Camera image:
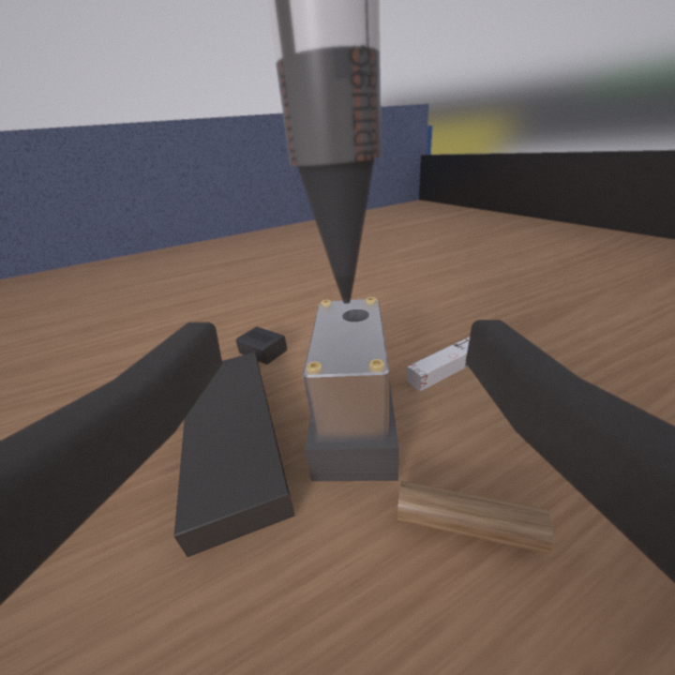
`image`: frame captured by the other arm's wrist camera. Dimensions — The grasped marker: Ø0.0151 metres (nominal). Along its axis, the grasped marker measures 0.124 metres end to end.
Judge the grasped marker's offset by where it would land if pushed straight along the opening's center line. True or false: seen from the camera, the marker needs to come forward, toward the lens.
False
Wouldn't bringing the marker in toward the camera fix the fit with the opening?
No
